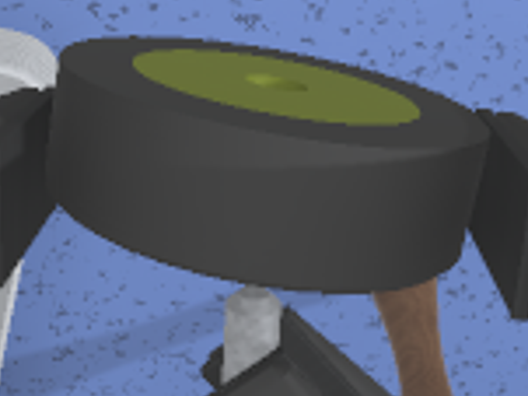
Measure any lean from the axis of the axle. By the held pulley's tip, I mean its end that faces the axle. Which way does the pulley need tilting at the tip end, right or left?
Right
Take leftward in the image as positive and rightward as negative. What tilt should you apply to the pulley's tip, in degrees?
-7.7°
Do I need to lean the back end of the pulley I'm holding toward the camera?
Yes.
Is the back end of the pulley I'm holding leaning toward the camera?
No.
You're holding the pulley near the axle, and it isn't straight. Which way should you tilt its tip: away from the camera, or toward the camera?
away
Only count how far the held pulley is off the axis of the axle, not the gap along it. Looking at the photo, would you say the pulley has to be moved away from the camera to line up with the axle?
Yes
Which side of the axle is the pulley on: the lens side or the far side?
the lens side
